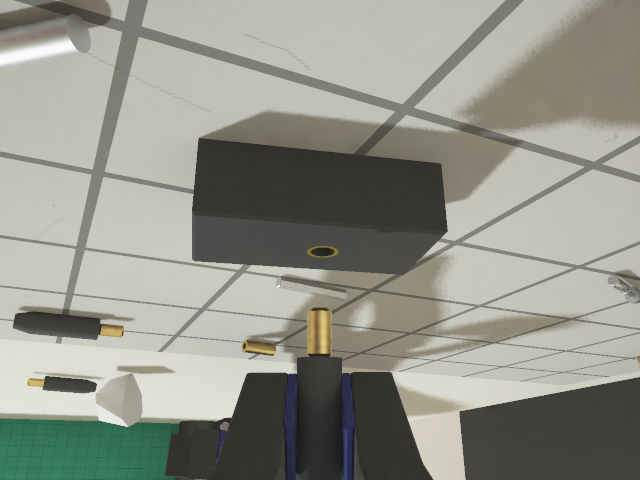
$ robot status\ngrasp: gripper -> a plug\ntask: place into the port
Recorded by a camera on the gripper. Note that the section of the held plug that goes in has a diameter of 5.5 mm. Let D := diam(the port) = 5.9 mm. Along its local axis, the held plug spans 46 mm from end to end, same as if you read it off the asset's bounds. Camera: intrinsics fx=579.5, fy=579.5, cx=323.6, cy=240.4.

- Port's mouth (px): (322,251)
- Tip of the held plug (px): (319,308)
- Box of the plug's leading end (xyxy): [311, 307, 328, 309]
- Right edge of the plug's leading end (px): (328,308)
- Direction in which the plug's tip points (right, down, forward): [0.00, -0.97, 0.25]
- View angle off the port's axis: 68°
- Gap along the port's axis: 15.9 mm
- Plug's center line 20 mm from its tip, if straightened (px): (320,398)
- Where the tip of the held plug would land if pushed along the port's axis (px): (319,243)
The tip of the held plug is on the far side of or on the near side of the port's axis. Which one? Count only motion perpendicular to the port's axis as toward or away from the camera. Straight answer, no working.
Near side
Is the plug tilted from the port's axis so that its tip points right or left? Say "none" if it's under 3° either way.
none
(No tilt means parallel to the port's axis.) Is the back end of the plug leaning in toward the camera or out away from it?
away
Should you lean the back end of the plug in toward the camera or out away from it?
toward
